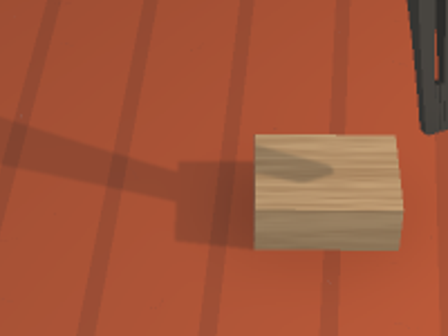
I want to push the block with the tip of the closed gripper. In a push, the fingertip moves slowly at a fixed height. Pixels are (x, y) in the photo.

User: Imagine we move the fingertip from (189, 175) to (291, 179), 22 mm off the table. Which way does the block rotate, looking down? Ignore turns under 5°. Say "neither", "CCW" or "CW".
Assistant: neither
